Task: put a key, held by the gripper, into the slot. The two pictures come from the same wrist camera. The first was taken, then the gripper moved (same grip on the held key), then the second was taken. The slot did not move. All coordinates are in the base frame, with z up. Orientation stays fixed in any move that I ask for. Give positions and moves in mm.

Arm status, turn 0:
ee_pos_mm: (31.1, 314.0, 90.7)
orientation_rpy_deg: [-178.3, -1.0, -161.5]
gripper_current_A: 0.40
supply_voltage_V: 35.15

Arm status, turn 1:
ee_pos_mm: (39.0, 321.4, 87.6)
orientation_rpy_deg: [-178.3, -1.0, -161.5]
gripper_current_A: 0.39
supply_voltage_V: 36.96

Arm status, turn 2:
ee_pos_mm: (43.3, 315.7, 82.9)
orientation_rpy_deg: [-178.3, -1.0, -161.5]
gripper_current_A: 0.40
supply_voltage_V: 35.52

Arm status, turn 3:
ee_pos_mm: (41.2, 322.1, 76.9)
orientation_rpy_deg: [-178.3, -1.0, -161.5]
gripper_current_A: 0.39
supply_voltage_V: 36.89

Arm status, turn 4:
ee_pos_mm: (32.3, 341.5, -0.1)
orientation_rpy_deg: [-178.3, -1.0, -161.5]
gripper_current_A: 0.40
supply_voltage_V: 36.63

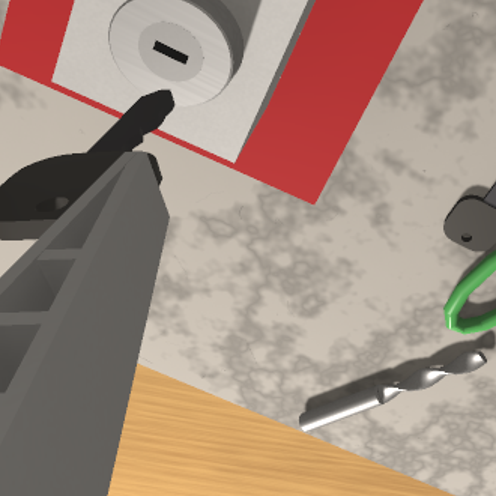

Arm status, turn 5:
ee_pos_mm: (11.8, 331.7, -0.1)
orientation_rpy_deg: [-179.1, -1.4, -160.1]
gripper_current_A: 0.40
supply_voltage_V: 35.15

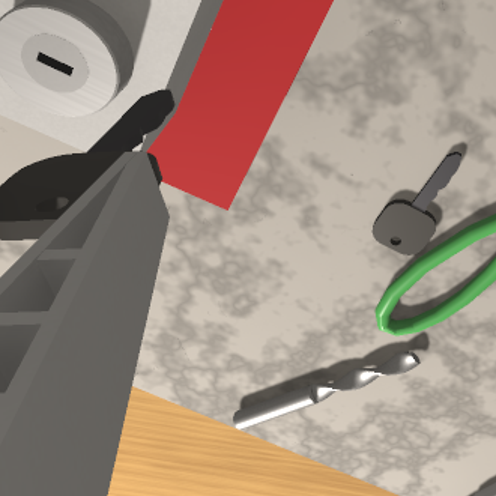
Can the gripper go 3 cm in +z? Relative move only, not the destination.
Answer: (0.0, 0.0, 30.0)
